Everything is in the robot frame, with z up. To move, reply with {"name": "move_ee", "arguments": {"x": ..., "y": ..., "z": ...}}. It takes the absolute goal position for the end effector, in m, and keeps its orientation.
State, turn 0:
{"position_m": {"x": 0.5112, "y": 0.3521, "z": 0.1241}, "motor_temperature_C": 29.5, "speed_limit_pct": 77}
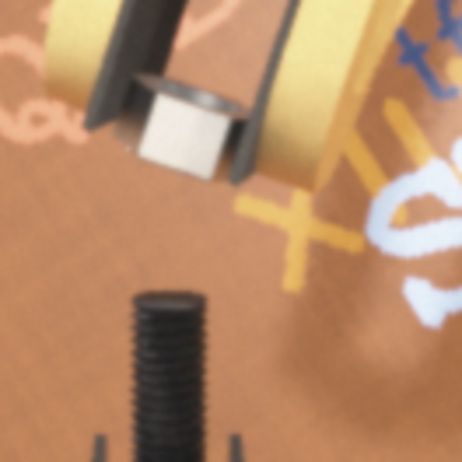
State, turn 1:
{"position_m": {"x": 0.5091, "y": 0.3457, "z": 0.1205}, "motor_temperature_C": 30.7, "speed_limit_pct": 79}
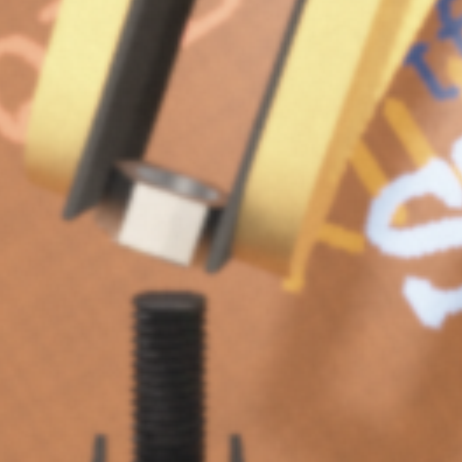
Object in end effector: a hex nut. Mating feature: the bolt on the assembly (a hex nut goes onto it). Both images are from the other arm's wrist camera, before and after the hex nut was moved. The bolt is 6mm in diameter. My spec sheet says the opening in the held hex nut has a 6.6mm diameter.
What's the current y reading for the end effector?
0.3457 m
